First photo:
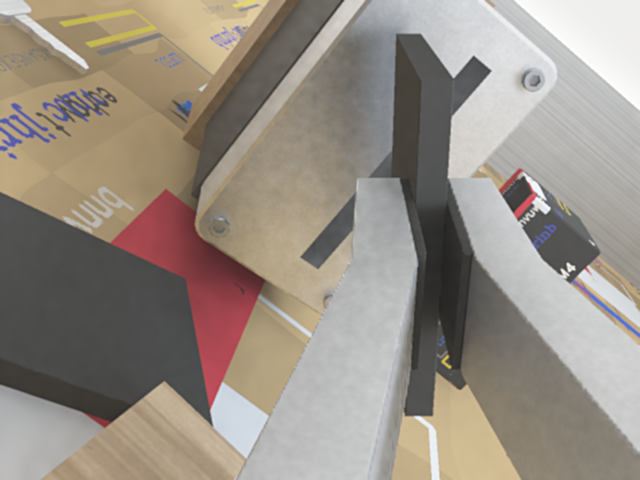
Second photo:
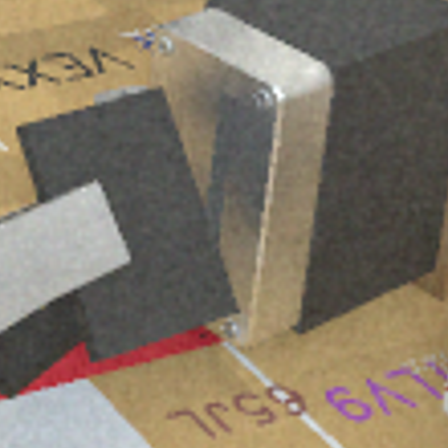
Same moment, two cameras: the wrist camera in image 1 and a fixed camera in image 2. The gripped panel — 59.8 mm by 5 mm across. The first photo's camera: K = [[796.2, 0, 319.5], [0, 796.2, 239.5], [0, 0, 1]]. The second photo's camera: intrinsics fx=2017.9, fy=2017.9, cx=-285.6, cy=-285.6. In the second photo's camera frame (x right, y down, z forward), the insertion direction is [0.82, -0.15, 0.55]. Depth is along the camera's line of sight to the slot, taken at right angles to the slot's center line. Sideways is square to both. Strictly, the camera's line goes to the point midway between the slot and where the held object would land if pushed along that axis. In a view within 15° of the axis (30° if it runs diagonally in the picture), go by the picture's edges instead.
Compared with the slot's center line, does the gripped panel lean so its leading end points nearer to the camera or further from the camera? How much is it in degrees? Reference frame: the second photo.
Nearer, 4°
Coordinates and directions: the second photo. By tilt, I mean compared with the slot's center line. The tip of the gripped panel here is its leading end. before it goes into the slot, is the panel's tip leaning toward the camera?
yes
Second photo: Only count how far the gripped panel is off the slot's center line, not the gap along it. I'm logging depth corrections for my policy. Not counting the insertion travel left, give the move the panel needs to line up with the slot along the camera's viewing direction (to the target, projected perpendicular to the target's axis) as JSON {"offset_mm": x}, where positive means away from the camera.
{"offset_mm": 1.4}
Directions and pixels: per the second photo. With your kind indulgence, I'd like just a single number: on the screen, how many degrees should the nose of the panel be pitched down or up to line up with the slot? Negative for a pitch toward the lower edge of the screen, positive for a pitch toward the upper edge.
+4°
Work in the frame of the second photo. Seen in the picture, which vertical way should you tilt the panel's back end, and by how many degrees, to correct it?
Down, 4°
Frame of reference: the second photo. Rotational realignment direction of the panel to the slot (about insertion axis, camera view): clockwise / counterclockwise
clockwise
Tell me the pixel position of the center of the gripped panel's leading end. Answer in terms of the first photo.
[402, 175]
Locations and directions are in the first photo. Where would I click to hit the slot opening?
[391, 168]
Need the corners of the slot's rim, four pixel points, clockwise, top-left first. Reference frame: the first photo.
[473, 55], [492, 70], [318, 269], [299, 257]
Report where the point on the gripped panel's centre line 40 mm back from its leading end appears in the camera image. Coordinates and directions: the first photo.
[423, 249]
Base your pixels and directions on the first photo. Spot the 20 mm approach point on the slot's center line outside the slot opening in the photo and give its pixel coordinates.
[405, 204]
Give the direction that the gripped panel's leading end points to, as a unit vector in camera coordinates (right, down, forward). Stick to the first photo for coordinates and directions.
[0.01, -0.39, 0.92]
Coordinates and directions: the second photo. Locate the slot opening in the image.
[216, 196]
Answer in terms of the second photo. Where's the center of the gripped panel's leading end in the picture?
[195, 198]
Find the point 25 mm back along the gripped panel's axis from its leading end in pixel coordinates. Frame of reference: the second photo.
[121, 221]
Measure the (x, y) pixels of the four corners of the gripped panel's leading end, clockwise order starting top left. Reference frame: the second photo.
[151, 89], [163, 85], [240, 312], [228, 314]
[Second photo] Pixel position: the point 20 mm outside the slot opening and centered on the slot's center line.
[163, 218]
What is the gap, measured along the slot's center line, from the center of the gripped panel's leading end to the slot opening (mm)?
8.2 mm
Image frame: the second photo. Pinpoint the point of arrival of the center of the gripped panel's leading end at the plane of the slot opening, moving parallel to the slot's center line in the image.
[217, 189]
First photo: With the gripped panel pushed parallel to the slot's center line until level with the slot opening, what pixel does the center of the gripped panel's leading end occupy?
[397, 161]
